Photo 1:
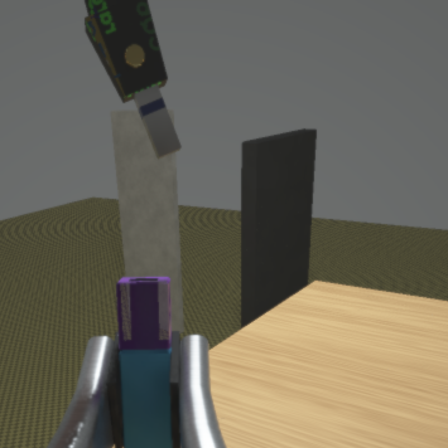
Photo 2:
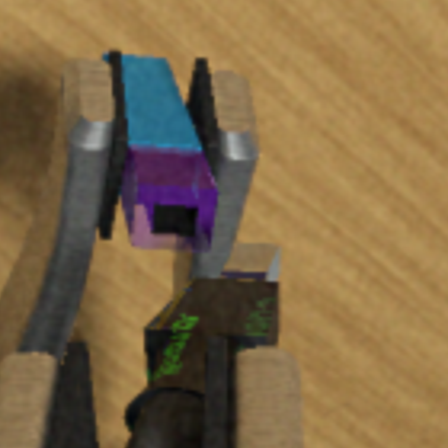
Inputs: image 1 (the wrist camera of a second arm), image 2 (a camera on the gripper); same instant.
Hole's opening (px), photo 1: (143, 279)
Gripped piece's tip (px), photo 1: (169, 153)
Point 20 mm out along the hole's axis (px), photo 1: (139, 164)
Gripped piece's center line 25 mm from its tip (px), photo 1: (113, 10)
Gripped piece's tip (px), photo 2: (259, 256)
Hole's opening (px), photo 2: (174, 220)
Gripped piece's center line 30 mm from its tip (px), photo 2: (192, 394)
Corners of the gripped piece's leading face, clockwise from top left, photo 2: (237, 241), (280, 243), (281, 271), (238, 268)
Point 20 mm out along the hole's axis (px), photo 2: (199, 300)
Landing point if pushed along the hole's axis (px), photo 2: (225, 171)
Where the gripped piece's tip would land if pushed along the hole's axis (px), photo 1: (172, 274)
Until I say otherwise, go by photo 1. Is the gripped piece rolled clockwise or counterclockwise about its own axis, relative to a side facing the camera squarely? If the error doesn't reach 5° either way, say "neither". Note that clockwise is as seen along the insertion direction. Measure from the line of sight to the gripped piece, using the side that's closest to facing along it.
Counterclockwise
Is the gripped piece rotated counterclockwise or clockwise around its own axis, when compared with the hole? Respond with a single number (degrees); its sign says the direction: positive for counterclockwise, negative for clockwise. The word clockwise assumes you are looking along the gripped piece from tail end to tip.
10
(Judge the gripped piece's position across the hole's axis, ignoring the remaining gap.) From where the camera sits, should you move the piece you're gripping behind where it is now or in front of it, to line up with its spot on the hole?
In front
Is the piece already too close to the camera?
No
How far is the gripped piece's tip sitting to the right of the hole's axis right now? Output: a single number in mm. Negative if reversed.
5.4
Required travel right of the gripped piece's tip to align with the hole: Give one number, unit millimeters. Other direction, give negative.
-5.4
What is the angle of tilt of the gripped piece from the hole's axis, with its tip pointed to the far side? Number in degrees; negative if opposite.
-1
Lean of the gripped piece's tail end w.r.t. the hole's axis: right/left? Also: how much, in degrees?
Left, 21°
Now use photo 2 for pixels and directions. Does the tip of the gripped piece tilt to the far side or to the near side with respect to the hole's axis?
Far side
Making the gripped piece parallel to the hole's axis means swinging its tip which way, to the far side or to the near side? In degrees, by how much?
Near side, 10°
